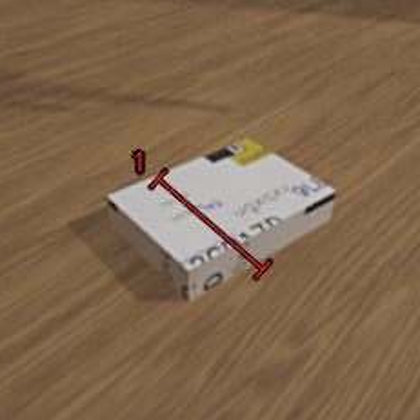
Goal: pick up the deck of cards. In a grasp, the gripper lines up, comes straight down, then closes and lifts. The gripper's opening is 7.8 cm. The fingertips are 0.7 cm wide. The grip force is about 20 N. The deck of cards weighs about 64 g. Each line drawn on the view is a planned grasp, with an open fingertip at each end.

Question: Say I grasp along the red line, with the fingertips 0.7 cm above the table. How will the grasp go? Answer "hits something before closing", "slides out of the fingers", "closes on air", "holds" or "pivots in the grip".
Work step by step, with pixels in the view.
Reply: Open fingertips: [158, 179] and [262, 269]
Way in: clear.
The fingers overlap it by 1.0 cm from their tips.
Width at the pads: 5.8 cm
Once gripped, the pads press on it head-on.
Weight: about 64 g
Center of mass: [222, 208], 1.0 cm horizontally from the middle of where it's gripped
The pads can hold that.
Answer: holds
